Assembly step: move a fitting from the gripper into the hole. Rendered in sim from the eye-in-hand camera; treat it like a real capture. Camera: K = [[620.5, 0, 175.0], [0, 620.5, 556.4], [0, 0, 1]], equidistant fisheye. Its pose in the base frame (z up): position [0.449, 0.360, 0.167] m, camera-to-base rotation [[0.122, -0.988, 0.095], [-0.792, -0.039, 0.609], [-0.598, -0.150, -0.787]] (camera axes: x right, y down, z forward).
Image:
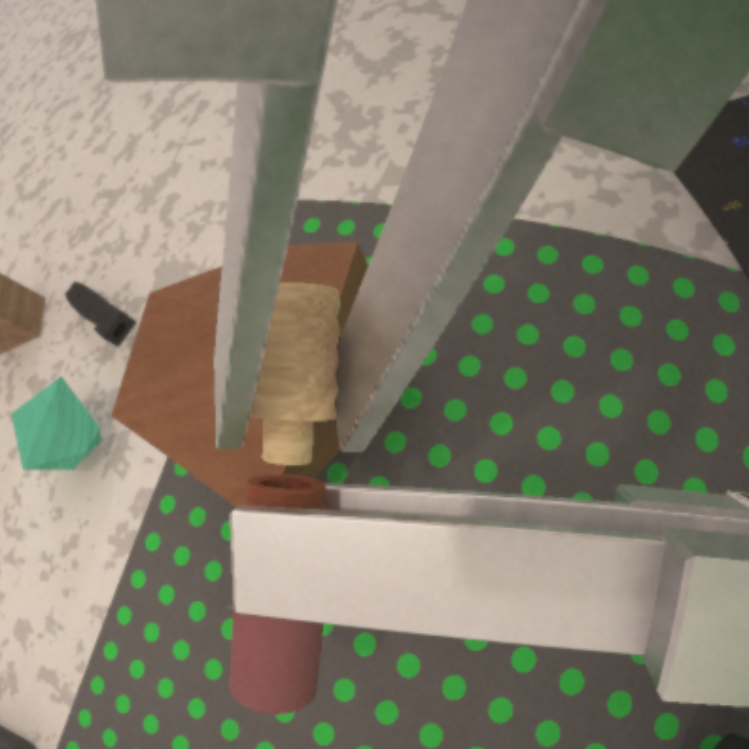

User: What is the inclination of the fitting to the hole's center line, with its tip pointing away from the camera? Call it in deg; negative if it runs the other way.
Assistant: 0
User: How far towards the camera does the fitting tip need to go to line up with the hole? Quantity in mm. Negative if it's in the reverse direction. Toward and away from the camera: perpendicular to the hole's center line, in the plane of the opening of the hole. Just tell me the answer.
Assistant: -0.1
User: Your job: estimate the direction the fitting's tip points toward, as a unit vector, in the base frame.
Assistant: [-0.90, 0.16, -0.40]
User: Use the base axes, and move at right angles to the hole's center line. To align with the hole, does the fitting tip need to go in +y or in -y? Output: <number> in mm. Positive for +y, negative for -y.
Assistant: 0.1
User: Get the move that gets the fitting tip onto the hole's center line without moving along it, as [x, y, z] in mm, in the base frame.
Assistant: [0.0, 0.1, -0.1]
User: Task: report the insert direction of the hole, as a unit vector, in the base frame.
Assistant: [-0.90, 0.16, -0.40]
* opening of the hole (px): (286, 482)
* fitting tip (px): (287, 460)
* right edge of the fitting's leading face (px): (310, 462)
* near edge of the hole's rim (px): (285, 487)
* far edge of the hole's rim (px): (286, 477)
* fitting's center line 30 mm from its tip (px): (291, 288)
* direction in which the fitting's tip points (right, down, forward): [0.00, 0.95, 0.33]
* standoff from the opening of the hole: 3.9 mm
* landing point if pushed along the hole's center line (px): (286, 482)
